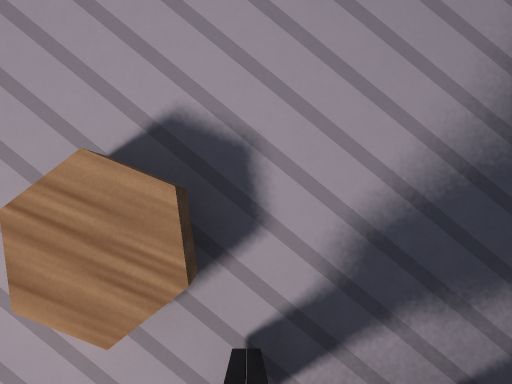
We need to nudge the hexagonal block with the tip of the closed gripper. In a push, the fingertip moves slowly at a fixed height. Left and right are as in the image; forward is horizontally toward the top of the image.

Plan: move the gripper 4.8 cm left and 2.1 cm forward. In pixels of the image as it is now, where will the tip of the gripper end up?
[111, 318]

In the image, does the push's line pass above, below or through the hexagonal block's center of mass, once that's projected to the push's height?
Below it

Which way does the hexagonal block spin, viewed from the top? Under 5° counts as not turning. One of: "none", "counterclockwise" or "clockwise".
clockwise

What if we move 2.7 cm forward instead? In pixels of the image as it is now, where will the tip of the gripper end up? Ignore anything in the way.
[246, 299]

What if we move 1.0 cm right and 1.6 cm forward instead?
[273, 331]
